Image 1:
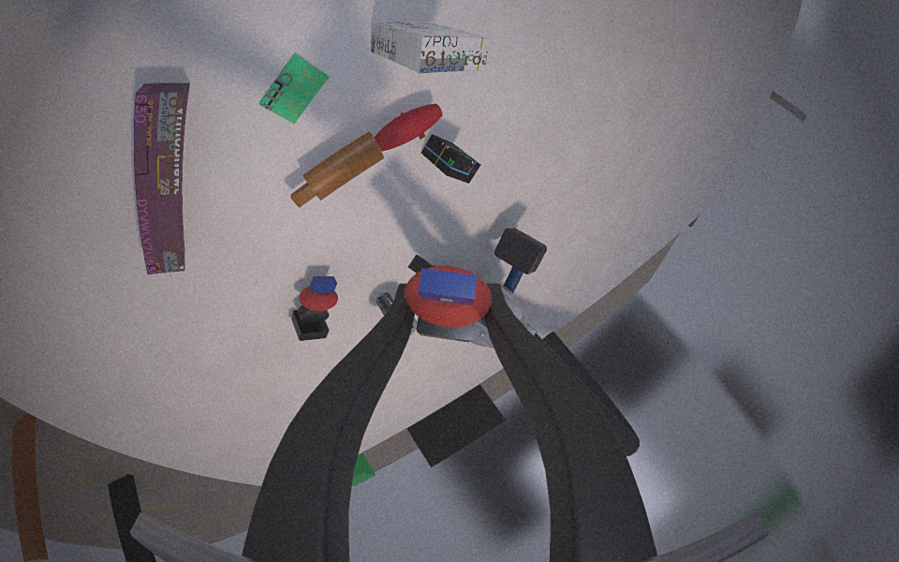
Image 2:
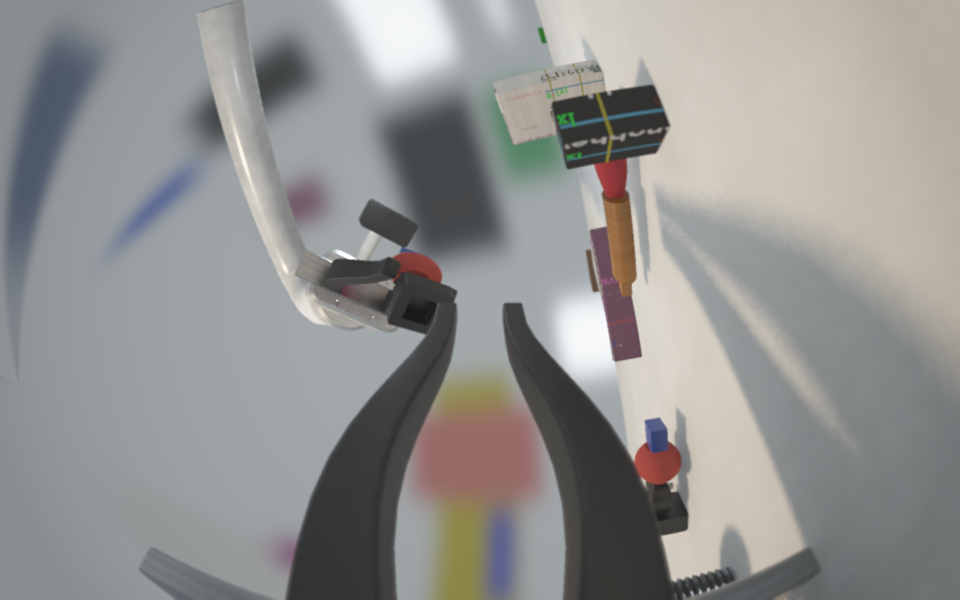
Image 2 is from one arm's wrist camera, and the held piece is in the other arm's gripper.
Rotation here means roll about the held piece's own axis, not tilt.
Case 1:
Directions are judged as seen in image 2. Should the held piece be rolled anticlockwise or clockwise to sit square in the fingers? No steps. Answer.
clockwise

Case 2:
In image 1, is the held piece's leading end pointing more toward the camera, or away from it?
away
